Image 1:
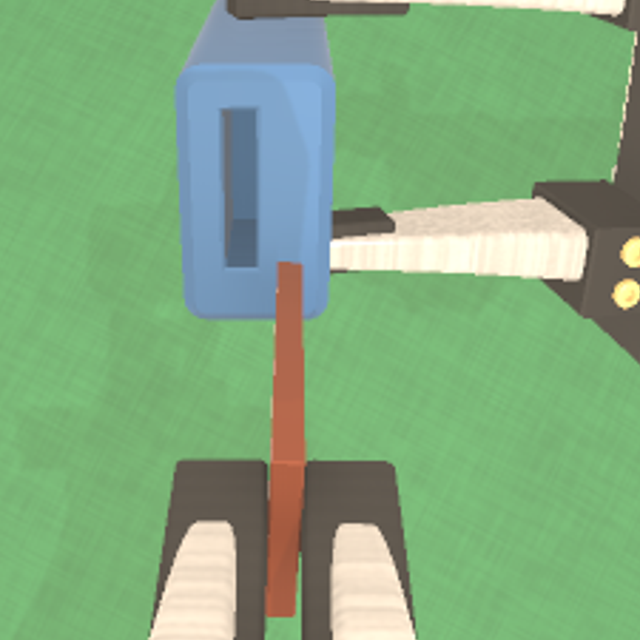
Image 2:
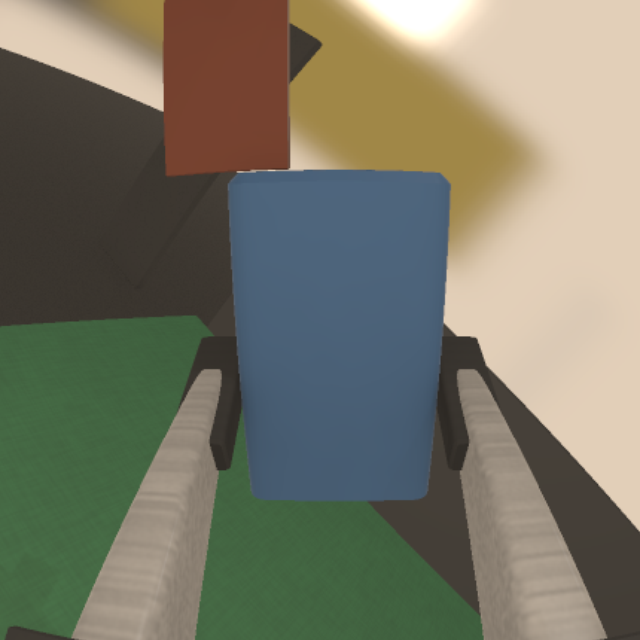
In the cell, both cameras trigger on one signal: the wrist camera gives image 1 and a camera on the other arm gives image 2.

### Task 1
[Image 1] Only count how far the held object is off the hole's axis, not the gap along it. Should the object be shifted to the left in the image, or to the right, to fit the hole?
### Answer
It should be shifted to the left.
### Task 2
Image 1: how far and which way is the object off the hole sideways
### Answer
6.6 mm right
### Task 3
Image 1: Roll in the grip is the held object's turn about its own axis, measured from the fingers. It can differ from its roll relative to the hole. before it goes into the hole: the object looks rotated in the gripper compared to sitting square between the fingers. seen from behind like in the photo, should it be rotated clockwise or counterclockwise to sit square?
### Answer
counterclockwise
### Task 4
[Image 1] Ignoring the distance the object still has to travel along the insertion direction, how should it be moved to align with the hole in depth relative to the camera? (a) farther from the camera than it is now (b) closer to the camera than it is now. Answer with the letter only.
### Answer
b
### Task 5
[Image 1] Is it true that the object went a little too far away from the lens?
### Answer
Yes
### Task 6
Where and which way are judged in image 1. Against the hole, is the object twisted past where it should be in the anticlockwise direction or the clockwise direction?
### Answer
clockwise
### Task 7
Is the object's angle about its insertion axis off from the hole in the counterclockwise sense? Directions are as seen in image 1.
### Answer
No.
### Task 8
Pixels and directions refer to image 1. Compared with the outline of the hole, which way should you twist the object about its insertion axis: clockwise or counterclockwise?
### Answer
Twist it counterclockwise.
